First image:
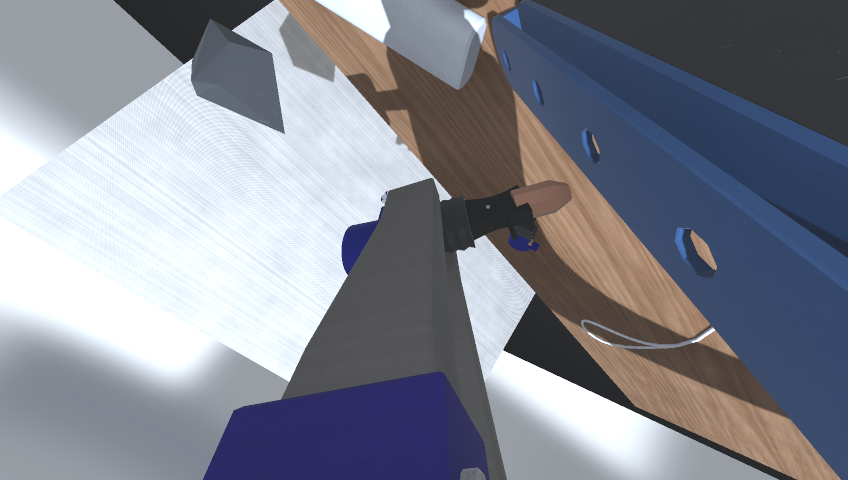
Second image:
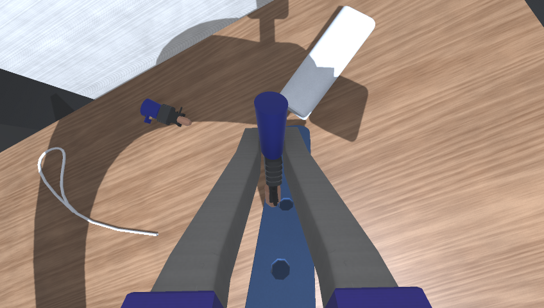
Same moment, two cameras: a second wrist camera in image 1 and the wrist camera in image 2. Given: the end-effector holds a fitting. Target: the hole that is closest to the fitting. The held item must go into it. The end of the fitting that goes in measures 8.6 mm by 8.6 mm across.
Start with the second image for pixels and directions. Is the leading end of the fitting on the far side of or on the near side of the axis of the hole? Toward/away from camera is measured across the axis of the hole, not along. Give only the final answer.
Near side

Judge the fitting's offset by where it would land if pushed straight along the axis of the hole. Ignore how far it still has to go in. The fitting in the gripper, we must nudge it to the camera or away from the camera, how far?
Away from the camera, 4.3 mm.
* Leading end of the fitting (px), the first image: (568, 192)
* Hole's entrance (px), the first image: (590, 146)
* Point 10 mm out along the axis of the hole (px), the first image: (552, 162)
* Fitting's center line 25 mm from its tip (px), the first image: (478, 216)
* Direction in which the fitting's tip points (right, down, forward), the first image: [0.95, -0.25, -0.19]
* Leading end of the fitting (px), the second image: (272, 203)
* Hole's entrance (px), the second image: (285, 204)
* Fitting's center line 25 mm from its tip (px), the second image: (272, 173)
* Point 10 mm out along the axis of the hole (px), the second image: (284, 194)
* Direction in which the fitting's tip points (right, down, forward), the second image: [0.01, 0.78, 0.63]
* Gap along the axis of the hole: 9.2 mm
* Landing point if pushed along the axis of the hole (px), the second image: (275, 212)
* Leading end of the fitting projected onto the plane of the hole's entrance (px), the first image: (603, 177)
